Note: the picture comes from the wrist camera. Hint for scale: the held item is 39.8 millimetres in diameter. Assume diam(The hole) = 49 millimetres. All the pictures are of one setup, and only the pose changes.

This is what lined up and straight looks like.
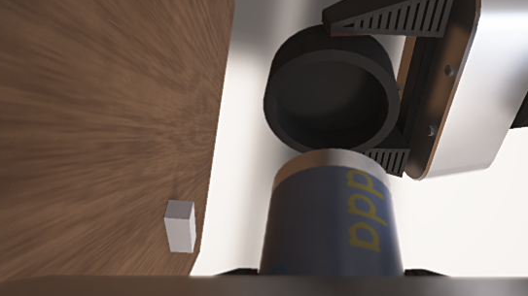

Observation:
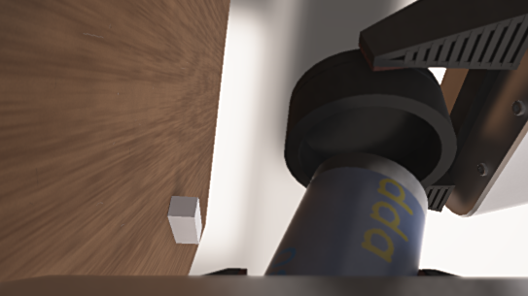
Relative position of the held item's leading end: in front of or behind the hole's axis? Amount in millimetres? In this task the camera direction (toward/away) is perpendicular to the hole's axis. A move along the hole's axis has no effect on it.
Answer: Behind, 8.3 mm

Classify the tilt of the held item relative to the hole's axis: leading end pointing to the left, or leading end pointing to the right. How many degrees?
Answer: Right, 16 deg

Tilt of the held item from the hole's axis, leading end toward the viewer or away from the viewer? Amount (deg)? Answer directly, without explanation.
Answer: Away, 12 deg

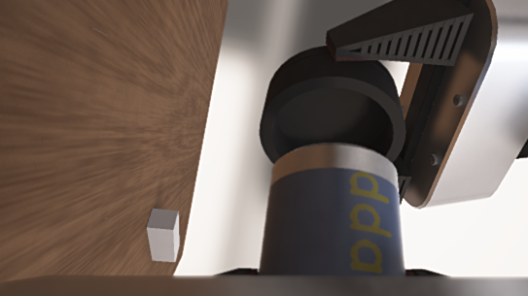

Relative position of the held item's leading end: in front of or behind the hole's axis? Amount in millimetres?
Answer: In front, 11.9 mm

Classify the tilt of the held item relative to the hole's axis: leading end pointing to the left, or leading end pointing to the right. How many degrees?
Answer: Right, 1 deg

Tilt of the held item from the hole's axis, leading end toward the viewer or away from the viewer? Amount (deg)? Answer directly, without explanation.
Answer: Toward, 16 deg

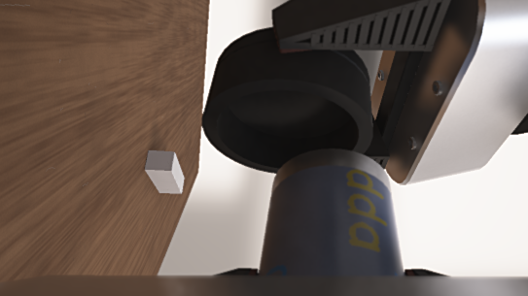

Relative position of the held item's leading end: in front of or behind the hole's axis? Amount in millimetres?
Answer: Behind, 7.2 mm

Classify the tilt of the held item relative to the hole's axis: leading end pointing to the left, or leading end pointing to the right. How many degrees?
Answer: 0 deg

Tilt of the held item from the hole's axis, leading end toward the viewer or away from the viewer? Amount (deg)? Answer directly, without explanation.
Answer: Away, 15 deg

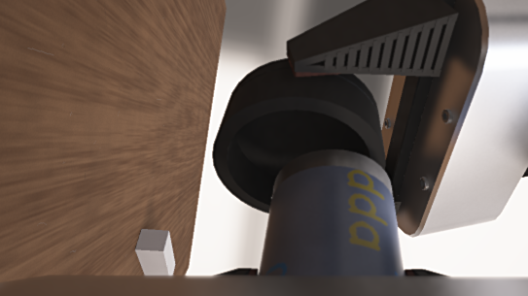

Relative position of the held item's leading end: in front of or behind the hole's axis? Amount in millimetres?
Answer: Behind, 5.9 mm

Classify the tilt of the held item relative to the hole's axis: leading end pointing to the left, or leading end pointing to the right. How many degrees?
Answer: Right, 1 deg

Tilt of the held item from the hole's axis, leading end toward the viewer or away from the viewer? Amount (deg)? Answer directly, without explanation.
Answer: Away, 1 deg

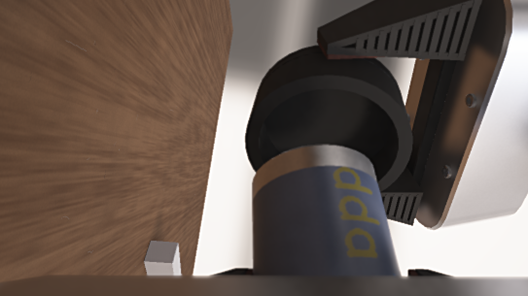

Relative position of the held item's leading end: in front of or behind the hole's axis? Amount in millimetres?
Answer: Behind, 2.6 mm

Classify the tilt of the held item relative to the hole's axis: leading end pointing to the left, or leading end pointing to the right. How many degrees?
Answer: Left, 9 deg

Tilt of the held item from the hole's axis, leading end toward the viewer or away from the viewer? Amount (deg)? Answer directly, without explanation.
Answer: Toward, 14 deg

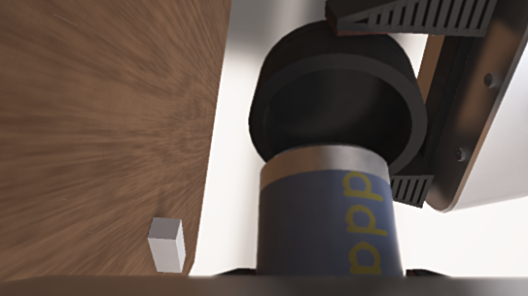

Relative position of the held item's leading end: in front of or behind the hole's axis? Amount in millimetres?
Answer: Behind, 6.0 mm

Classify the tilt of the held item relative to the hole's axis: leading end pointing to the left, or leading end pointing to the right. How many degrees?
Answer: Left, 4 deg

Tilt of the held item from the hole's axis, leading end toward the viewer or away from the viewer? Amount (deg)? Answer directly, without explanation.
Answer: Toward, 19 deg

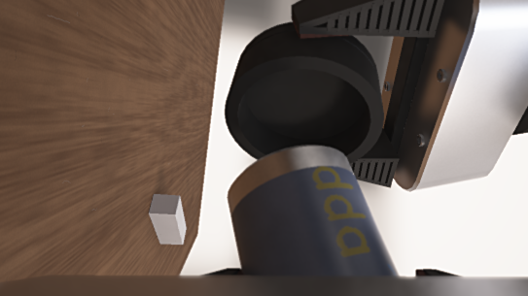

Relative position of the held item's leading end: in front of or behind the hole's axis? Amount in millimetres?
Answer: Behind, 1.2 mm

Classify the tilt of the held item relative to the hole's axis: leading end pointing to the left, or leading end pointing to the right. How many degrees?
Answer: Left, 21 deg

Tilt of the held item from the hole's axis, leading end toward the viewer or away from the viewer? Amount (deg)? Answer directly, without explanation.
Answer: Toward, 7 deg
